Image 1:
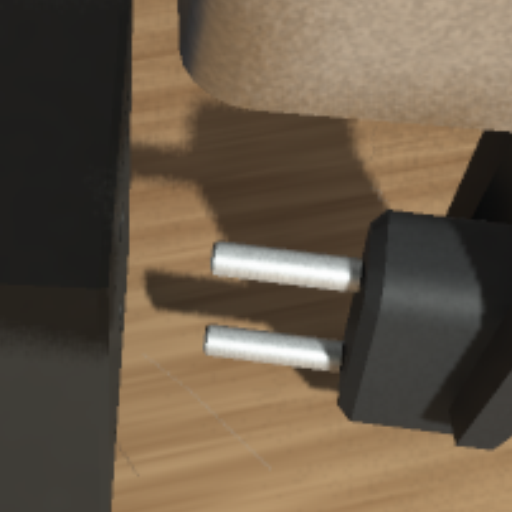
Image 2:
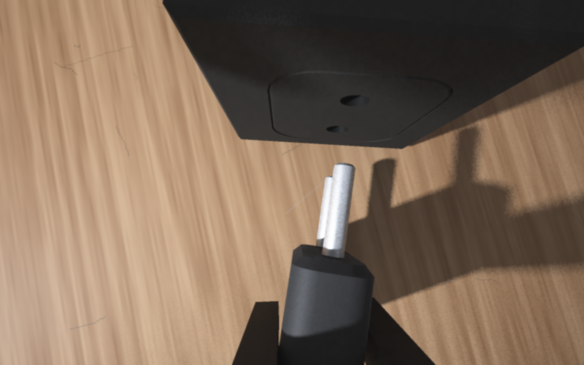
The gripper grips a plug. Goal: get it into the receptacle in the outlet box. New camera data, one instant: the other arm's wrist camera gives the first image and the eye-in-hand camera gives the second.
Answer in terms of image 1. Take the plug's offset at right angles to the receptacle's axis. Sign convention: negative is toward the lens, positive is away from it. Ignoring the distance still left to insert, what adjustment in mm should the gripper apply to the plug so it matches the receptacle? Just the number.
-5.0
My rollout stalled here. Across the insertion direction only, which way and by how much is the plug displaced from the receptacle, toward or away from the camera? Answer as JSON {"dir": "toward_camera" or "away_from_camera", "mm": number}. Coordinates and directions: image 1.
{"dir": "away_from_camera", "mm": 5.0}
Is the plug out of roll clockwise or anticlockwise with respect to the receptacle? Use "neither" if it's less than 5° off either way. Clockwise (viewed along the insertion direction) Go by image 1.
neither
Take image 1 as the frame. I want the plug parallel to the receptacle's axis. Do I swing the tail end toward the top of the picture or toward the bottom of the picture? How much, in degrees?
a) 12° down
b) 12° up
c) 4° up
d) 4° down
c
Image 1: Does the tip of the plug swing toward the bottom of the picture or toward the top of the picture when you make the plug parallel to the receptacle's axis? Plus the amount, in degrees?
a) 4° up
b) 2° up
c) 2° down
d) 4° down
d
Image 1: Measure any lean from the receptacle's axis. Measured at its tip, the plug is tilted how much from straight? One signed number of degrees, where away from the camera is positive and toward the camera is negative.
+3°
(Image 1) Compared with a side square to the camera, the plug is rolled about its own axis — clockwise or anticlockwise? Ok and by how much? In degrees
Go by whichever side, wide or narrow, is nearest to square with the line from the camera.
34° clockwise
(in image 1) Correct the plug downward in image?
No
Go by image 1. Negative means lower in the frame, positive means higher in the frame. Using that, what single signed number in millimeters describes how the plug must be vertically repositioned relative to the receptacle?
+3.5 mm
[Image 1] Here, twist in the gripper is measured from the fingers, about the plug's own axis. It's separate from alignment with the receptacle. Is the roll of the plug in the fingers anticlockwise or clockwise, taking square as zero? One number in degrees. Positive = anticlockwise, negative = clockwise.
2
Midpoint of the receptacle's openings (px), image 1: (121, 268)
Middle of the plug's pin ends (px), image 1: (207, 299)
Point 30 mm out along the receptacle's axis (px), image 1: (358, 279)
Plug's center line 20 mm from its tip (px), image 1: (361, 319)
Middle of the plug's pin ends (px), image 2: (338, 171)
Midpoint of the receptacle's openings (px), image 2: (344, 117)
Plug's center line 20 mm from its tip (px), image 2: (327, 257)
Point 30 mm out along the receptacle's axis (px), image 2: (339, 255)
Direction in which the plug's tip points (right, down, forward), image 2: [0.15, -0.98, 0.11]
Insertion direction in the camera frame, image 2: [0.05, -0.99, 0.11]
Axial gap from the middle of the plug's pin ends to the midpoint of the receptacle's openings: 11.3 mm
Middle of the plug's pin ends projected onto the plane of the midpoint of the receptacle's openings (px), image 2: (340, 125)
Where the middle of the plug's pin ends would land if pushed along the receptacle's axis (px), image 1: (121, 295)
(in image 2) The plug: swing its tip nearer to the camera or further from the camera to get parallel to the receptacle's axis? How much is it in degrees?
1° nearer
